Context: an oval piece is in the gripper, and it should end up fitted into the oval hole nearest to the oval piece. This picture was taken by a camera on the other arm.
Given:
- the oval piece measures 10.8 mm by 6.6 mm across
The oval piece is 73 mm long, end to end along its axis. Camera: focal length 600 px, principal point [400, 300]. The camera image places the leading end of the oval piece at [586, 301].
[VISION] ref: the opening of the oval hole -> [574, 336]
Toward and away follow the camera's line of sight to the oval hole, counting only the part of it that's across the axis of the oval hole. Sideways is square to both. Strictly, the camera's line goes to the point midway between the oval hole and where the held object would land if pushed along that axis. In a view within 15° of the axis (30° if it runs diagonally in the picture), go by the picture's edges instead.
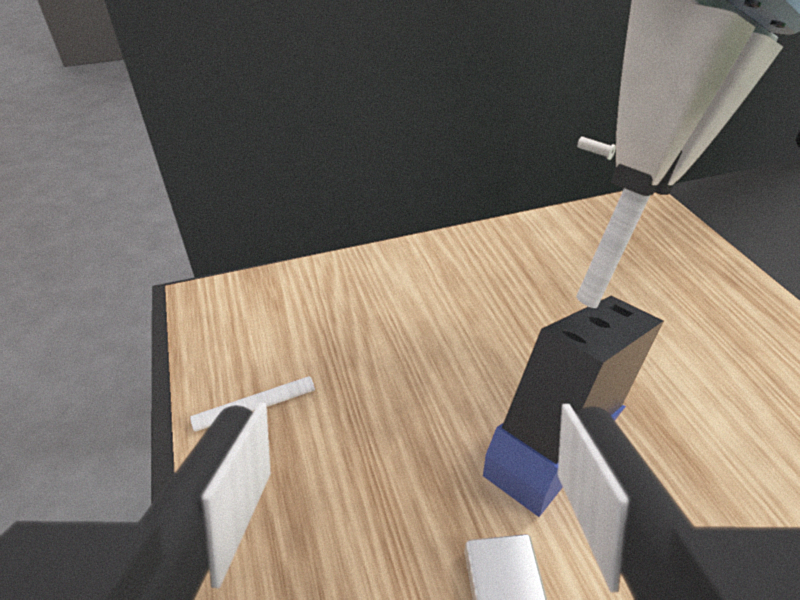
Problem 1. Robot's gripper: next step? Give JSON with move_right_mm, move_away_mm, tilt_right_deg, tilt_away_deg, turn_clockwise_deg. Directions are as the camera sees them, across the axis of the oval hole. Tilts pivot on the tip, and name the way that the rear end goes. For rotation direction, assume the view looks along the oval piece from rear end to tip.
{"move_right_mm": 1.1, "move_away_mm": 0.6, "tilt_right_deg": -1, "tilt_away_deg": 10, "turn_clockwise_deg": -5}
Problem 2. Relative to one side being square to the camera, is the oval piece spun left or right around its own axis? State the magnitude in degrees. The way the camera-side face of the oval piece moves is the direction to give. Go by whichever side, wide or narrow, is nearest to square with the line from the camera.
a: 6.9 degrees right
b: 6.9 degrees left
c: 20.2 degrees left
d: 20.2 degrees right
c
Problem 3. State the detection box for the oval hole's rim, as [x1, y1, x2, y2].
[562, 329, 586, 342]
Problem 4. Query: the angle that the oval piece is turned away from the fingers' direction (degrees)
10.5 degrees
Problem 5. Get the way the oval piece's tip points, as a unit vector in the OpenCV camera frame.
[-0.19, 0.80, 0.57]
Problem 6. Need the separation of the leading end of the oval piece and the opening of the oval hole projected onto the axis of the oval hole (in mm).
18 mm
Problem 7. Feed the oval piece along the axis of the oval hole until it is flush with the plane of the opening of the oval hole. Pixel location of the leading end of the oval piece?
[571, 335]
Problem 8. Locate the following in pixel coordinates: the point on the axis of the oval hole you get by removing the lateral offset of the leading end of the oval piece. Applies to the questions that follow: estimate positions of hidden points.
[588, 302]
